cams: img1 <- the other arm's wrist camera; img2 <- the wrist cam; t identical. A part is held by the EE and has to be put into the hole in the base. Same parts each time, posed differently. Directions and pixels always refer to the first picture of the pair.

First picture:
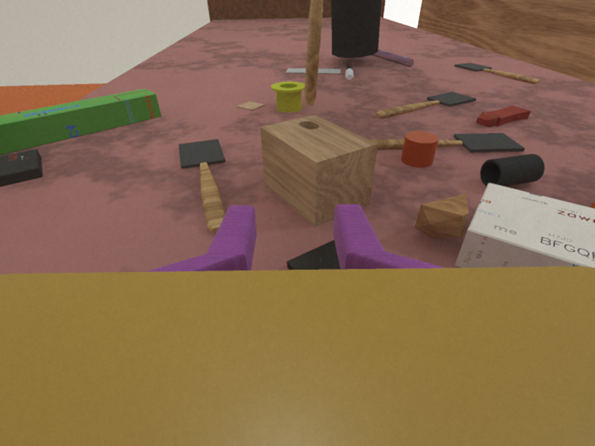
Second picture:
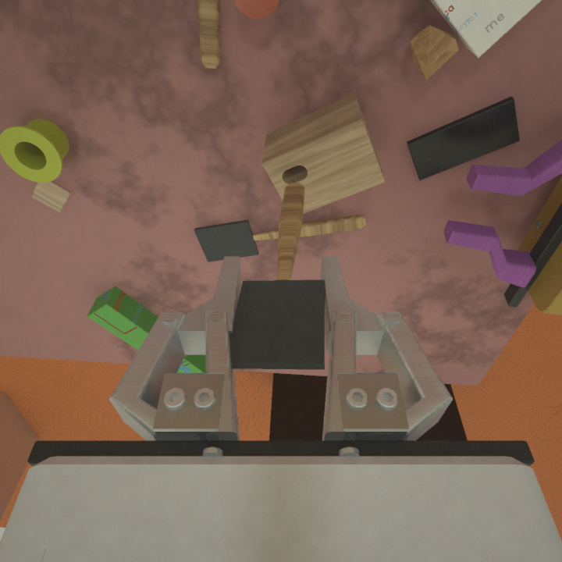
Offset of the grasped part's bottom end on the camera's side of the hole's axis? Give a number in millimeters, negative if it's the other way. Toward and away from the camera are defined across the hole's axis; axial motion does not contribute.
0
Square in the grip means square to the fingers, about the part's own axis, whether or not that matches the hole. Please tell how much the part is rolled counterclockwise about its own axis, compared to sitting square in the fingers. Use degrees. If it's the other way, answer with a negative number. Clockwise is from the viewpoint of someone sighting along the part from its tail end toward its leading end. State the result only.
5
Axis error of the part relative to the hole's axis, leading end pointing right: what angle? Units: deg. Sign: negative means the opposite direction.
-4
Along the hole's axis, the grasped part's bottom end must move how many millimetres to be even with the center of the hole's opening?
12 mm

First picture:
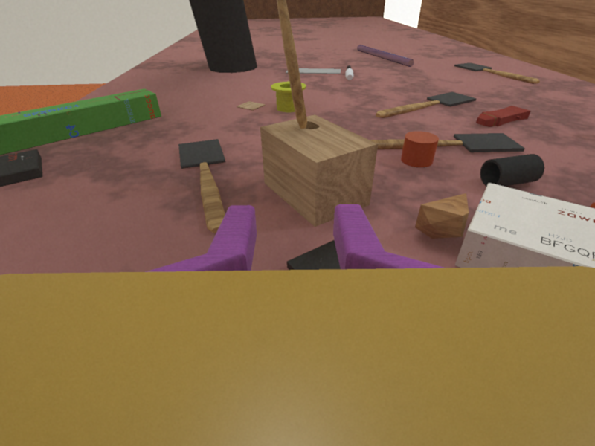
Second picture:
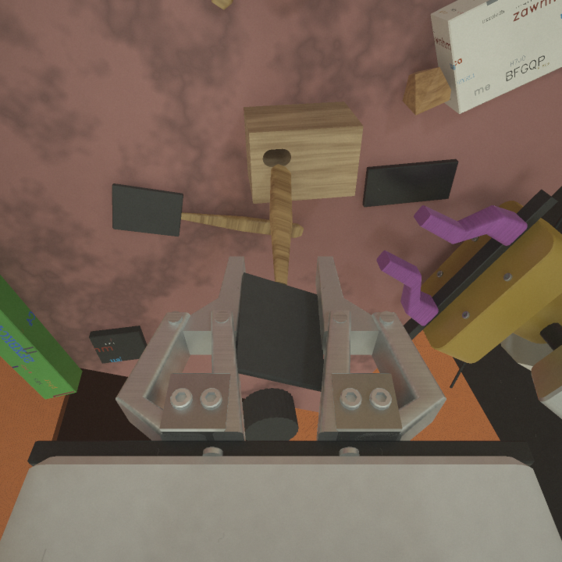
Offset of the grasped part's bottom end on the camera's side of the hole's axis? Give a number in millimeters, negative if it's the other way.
4
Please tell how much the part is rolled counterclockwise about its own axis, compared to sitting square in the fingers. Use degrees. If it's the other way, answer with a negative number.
-24
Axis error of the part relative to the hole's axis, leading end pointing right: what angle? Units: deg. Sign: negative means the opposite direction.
10
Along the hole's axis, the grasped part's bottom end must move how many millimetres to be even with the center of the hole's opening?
1 mm

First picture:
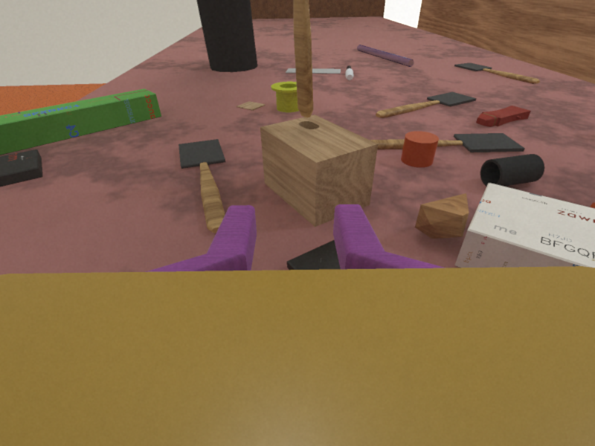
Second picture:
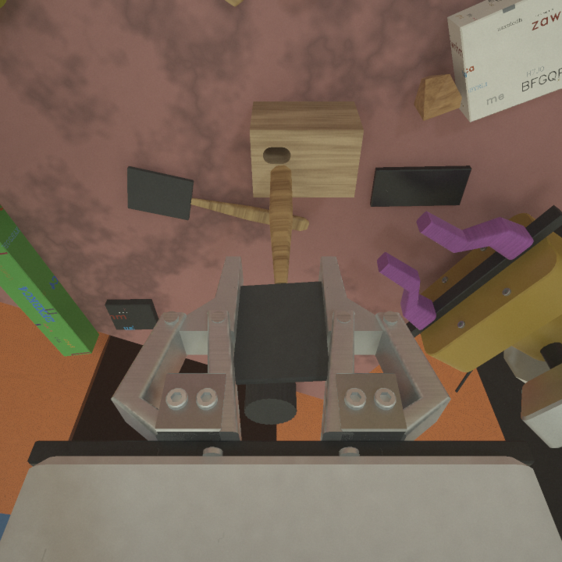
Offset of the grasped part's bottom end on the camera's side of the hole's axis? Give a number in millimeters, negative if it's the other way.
4
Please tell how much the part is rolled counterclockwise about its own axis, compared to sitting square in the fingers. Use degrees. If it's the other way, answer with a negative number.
5
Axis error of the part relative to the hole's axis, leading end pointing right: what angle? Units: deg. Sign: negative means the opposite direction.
3
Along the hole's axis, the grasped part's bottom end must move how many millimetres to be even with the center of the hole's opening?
6 mm
